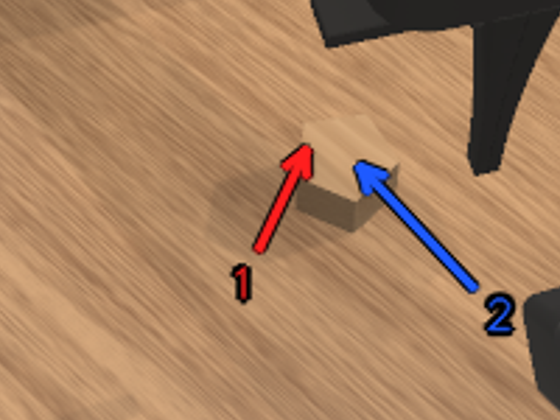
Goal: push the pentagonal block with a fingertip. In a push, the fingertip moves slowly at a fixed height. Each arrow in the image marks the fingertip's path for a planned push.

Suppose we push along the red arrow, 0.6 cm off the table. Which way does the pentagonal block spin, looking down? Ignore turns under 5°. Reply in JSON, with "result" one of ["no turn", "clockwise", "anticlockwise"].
{"result": "clockwise"}
